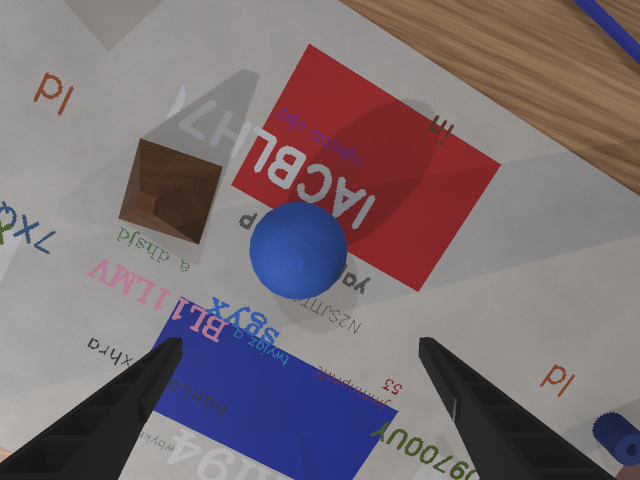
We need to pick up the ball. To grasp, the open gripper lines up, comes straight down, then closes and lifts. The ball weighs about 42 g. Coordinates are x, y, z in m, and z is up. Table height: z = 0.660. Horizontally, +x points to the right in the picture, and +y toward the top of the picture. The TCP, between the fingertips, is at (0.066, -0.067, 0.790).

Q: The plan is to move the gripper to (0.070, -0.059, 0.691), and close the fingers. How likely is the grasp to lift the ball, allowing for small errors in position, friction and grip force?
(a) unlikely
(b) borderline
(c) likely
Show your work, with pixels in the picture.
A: Open fingertips: (236, 251) and (382, 252)
Their height above the table: 0.031 m
Way in: clear.
The fingers overlap it by 0.020 m from their tips.
Width at the pads: 0.049 m
Once gripped, the pads press on it about 10° from head-on.
Weight: about 42 g
Center of mass: (298, 250), 0.001 m horizontally from the middle of where it's gripped
The pads can hold that.
Answer: c
